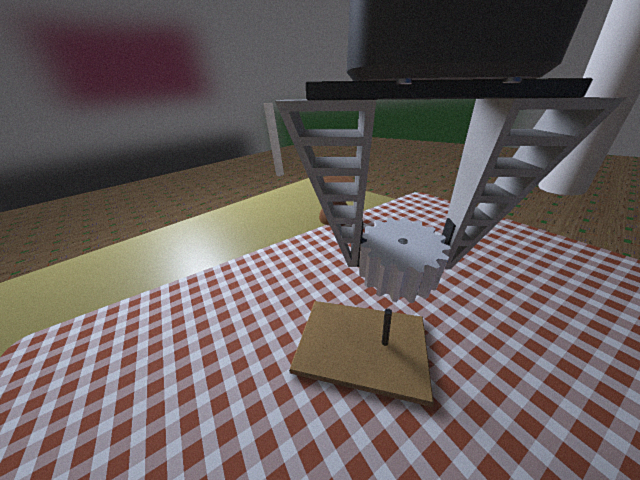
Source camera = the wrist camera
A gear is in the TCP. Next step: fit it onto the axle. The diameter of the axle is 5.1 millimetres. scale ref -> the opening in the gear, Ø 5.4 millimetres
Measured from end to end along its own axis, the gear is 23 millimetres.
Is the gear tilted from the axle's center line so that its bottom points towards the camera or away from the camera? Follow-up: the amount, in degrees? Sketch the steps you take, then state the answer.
Bottom at (396, 271)
20 mm back along its center line: (402, 245)
If it were straight, that would be at (400, 243)
The difference has a component of 2.1 px towards the camera
At about 0.97 px/mm, that's 2.1 / 0.97 = 2.2 mm
Its back end leans asin(2.2 / 20) = 6° that way, so its bottom points away from the camera
Answer: Away, 6°
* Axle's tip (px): (388, 311)
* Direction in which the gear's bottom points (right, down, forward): [0.06, 0.78, 0.63]
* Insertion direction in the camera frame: [0.08, 0.85, 0.53]
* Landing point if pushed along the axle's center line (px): (391, 312)
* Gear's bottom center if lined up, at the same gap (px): (392, 270)
